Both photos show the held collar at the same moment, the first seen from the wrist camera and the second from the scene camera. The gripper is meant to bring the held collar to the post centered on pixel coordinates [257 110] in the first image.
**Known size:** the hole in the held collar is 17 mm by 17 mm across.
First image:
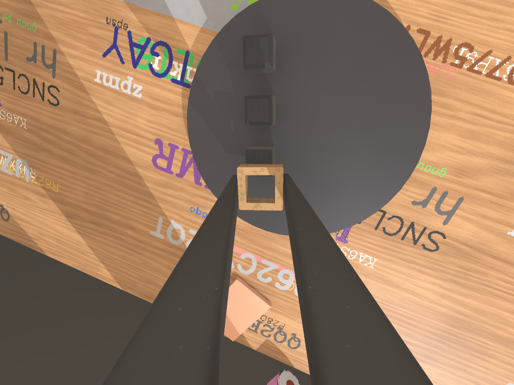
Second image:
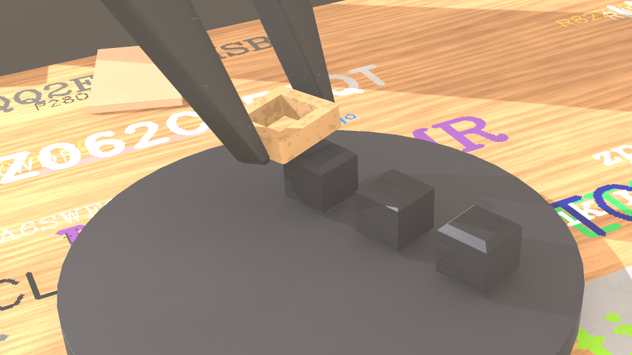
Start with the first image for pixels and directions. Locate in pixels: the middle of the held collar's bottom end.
[261, 185]
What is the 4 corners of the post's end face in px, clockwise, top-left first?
[246, 99], [268, 98], [268, 121], [247, 121]
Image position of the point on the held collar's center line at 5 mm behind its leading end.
[260, 187]
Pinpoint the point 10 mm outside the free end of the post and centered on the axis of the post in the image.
[254, 109]
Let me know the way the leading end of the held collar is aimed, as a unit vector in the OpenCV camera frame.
[0.10, -0.33, 0.94]
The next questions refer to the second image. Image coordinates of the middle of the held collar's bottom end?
[284, 134]
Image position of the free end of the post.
[394, 184]
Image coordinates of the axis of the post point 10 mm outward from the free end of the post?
[394, 154]
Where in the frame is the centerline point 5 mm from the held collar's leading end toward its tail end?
[281, 120]
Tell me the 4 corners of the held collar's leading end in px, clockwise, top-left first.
[226, 142], [285, 106], [343, 126], [284, 165]
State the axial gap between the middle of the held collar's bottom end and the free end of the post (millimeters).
2 mm
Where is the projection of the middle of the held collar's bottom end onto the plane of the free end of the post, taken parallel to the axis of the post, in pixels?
[284, 139]
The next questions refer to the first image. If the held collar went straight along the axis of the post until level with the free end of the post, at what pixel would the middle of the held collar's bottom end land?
[262, 184]
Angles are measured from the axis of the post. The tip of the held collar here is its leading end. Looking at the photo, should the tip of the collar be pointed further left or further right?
It should be pointed further right.
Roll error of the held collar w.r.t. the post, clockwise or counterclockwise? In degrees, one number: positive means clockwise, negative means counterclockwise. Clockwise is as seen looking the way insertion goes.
-0.2
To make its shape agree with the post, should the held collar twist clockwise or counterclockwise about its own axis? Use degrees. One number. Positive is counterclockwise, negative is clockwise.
-0.2
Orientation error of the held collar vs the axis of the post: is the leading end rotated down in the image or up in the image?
up
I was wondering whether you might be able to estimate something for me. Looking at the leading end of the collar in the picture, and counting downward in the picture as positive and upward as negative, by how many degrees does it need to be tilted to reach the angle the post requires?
+3.2°
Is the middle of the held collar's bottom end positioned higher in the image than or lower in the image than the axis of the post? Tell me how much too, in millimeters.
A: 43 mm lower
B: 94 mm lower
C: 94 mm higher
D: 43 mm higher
A
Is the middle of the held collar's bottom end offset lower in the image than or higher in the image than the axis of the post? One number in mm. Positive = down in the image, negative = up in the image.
43
